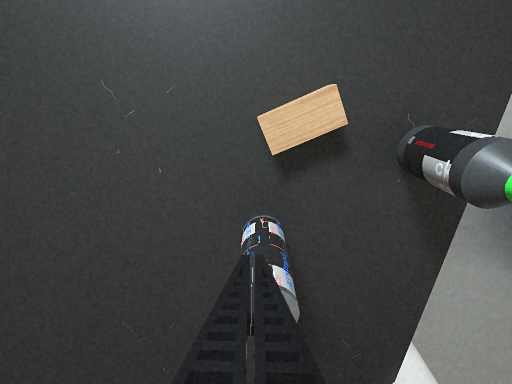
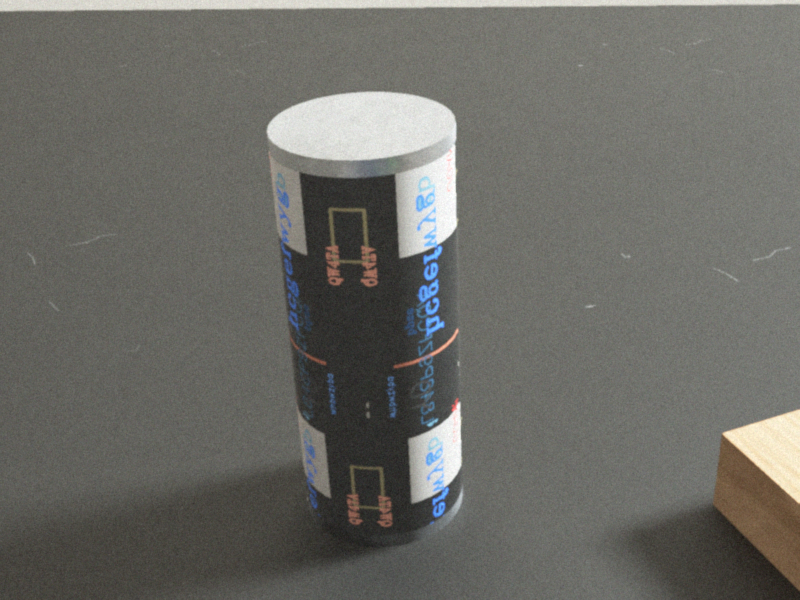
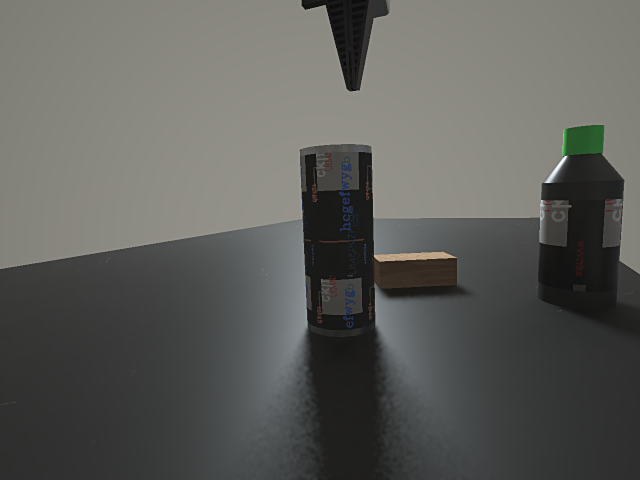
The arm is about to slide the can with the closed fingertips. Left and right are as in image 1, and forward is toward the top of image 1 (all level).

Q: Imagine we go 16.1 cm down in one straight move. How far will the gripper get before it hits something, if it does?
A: All the way
